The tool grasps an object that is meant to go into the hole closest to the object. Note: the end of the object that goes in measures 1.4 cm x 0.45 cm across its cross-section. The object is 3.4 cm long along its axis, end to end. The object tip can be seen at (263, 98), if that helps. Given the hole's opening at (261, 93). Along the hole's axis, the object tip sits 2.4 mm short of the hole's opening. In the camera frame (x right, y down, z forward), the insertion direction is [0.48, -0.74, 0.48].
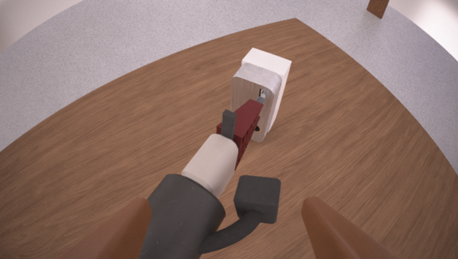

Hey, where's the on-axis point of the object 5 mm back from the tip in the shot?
(261, 100)
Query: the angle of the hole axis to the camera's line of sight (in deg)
48
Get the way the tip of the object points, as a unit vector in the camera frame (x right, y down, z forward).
[0.47, -0.64, 0.61]
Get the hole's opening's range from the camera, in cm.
26.3 cm
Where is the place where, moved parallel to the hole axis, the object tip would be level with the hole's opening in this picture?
(264, 96)
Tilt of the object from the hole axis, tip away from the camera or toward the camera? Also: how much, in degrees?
Can't tell exactly from this view: somewhere between 2° toward and 27° away. A closer look or another angle would help.
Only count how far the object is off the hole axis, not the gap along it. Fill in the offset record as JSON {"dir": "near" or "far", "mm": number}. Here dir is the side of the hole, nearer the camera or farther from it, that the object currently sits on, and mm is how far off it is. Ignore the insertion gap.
{"dir": "far", "mm": 3}
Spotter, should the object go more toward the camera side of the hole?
Yes
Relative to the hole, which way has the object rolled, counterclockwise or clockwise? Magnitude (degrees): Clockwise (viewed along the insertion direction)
Can't tell exactly from this view: probably between 7° clockwise and 25° counterclockwise. A closer look or another angle would help.
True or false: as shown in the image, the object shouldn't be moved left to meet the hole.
False
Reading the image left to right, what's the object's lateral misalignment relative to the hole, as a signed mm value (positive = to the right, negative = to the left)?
+6 mm
